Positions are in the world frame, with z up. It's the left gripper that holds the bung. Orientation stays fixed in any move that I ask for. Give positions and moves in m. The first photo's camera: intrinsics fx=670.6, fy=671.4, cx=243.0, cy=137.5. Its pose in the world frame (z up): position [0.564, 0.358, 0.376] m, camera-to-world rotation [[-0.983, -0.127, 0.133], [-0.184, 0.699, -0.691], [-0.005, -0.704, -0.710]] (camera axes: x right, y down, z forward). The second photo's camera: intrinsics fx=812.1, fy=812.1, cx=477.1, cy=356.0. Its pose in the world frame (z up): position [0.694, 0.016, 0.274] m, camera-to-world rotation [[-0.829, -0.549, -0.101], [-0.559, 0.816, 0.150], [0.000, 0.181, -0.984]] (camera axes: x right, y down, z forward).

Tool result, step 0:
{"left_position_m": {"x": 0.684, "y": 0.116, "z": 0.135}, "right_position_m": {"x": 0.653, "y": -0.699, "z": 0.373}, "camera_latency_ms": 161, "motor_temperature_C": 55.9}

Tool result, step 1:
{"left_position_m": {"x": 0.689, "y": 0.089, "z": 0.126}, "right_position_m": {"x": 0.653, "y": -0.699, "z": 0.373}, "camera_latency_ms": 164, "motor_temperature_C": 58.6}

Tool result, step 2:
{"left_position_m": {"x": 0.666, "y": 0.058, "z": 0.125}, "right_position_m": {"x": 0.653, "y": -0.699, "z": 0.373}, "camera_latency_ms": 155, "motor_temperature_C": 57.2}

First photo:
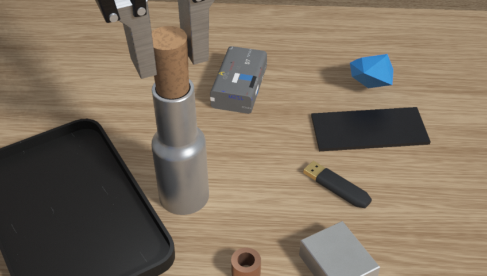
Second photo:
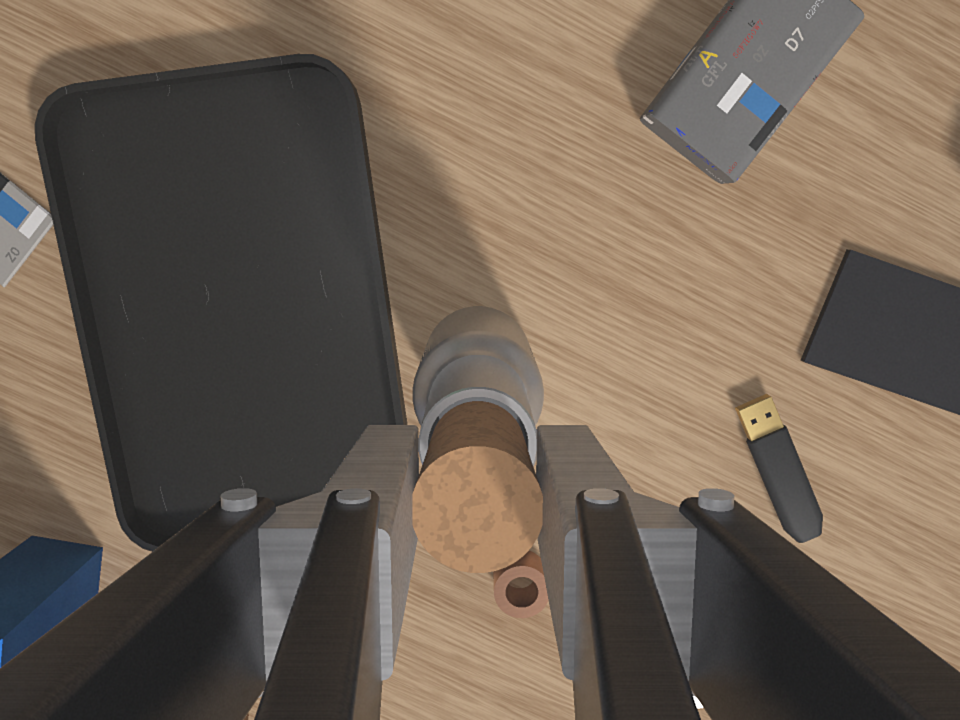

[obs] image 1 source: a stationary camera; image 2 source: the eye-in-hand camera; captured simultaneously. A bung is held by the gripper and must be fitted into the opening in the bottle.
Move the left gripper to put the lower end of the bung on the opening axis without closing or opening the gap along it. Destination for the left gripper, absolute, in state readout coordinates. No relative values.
{"x": 0.666, "y": 0.058, "z": 0.125}

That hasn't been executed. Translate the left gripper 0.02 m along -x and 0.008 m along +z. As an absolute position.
{"x": 0.646, "y": 0.058, "z": 0.133}
